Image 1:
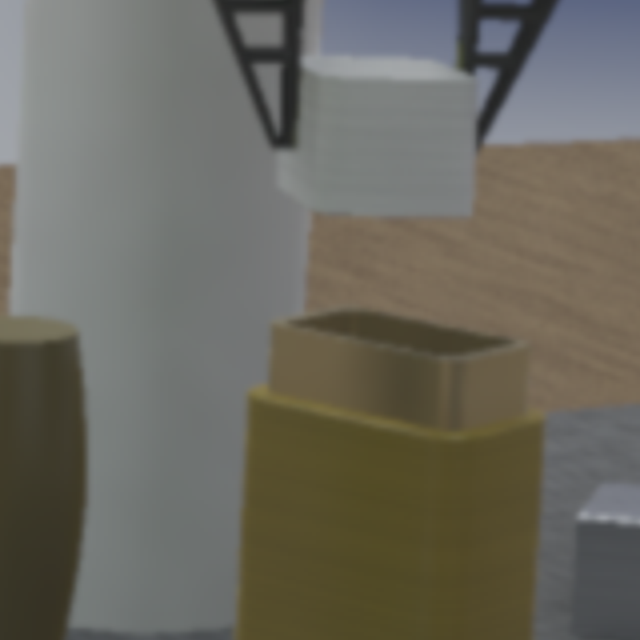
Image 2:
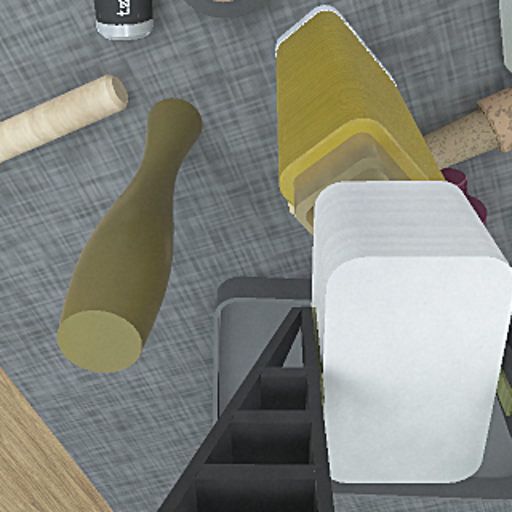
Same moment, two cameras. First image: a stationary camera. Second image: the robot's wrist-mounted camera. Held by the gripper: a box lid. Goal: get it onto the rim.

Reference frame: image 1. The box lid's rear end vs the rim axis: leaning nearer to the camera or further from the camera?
further
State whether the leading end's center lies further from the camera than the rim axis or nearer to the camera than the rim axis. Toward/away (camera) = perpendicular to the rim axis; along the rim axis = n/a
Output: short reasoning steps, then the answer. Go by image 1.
Image 1: leading end at (372, 201), rim at (400, 332)
Image 2: leading end at (382, 287), rim at (386, 241)
Let g be the gap along the axis, d the offset away from image 1's camera, and s the offset to the right in image 1
s ≈ -6.2 mm
In image 1 it looks 22.9 mm out along the axis: 0.98 g + 0.2 d = 22.9
In image 2 it looks 8.3 mm out along the axis: 0.62 g - 0.69 d + 0.38 s = 8.3
Solving: g = 22.4 mm, d = 4.7 mm
So: further
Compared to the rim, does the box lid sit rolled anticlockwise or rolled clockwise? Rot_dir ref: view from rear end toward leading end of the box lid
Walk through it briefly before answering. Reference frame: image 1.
Across its leading end, its midline runs from (293, 199) to (450, 203)
Matched to the rim, that would run from (321, 206) to (421, 196)
So it's rolled about 41° clockwise
So: clockwise
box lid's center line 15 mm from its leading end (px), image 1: (376, 117)
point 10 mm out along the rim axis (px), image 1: (403, 277)
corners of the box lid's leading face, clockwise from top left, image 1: (272, 184), (423, 188), (478, 219), (317, 216)
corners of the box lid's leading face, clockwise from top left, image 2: (314, 180), (469, 179), (440, 377), (309, 378)
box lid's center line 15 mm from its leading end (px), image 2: (398, 341)
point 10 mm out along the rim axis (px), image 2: (394, 269)
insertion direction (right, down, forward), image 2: [0.01, -0.45, 0.89]
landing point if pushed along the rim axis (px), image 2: (366, 221)
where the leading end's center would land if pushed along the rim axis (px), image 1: (365, 325)
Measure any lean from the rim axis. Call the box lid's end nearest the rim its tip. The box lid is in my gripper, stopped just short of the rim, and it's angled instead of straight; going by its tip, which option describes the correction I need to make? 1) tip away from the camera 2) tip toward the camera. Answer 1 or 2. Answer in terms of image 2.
2
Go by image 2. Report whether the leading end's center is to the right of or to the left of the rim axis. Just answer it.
left
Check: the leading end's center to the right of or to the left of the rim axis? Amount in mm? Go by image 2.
3.3 mm left
